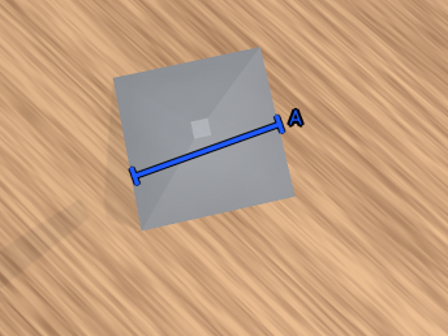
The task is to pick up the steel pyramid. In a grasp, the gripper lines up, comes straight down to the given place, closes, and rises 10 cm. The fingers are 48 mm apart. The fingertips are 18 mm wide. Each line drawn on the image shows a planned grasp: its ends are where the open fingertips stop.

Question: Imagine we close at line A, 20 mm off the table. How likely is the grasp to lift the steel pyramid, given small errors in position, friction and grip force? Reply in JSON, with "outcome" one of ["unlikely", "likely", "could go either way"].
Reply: {"outcome": "unlikely"}
